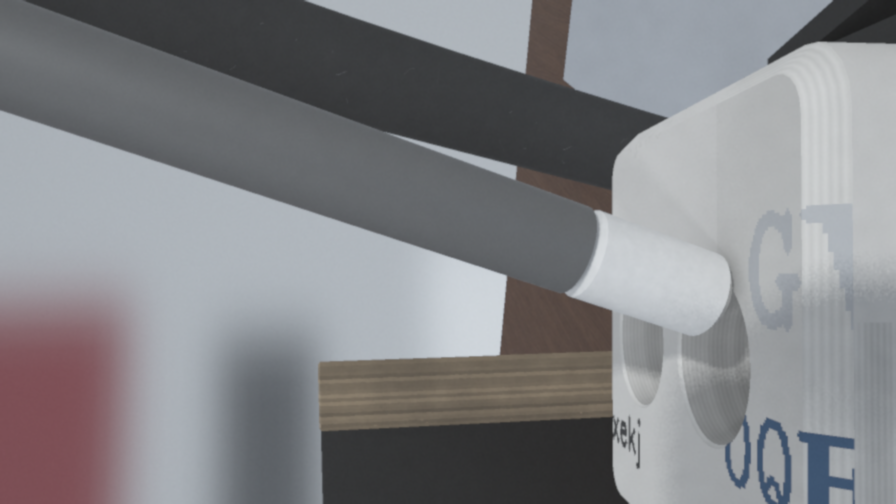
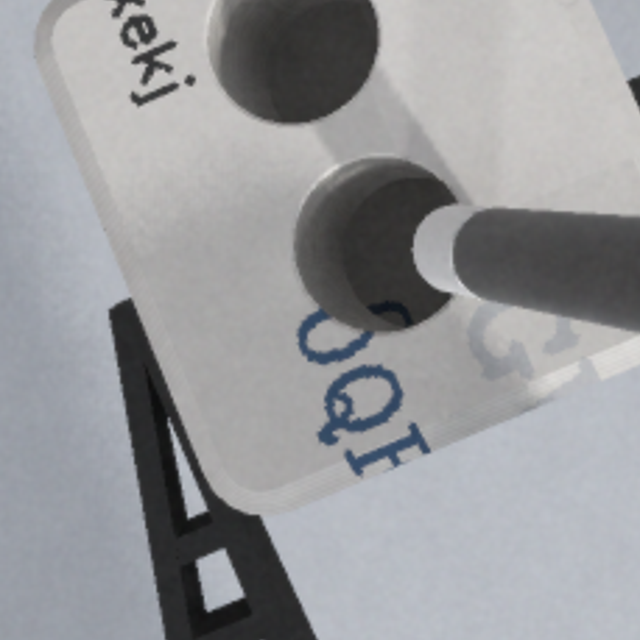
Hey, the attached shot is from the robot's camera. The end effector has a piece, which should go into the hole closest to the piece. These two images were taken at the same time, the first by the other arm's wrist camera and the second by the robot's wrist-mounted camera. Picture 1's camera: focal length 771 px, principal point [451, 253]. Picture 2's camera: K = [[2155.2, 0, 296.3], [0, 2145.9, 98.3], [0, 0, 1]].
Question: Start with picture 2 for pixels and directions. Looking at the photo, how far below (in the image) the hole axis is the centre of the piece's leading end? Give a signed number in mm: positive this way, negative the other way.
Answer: 0.4
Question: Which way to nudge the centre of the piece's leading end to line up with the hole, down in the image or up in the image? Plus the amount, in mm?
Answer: up, 0.4 mm
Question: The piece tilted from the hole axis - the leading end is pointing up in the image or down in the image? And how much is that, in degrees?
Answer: up, 4°
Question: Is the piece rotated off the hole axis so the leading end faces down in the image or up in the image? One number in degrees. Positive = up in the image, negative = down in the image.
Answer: 4
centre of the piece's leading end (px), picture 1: [711, 297]
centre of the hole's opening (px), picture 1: [709, 358]
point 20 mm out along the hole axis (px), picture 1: [486, 360]
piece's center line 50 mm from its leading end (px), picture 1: [105, 88]
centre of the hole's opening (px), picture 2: [380, 244]
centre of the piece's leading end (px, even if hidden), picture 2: [452, 248]
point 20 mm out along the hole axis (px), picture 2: [348, 236]
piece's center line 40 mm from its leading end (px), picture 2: [613, 270]
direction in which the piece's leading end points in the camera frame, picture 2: [-0.19, 0.03, 0.98]
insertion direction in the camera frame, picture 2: [0.16, 0.09, 0.98]
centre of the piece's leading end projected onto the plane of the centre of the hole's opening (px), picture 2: [453, 248]
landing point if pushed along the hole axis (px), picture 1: [722, 297]
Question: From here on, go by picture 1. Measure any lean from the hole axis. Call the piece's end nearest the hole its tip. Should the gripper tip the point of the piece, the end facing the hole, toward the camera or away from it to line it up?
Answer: Toward the camera
